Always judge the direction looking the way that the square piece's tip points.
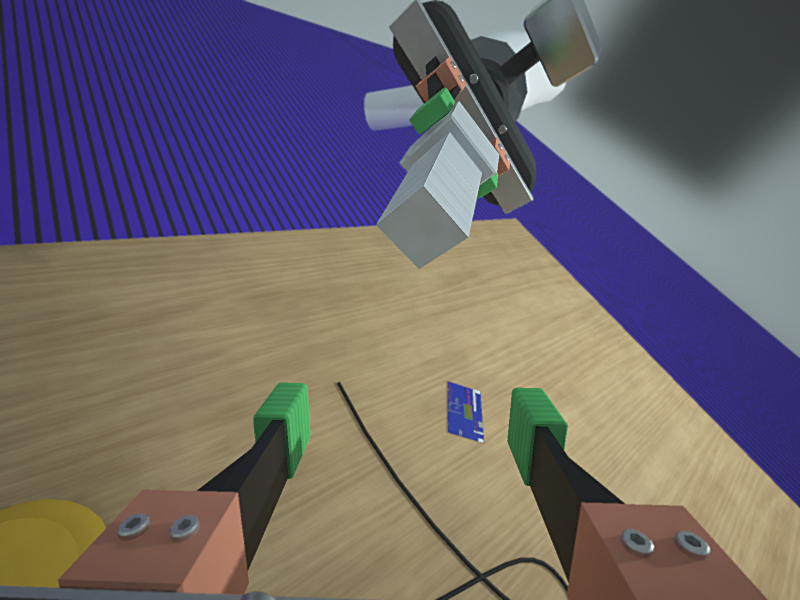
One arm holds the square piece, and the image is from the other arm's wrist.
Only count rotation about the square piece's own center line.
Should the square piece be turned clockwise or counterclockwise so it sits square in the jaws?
counterclockwise
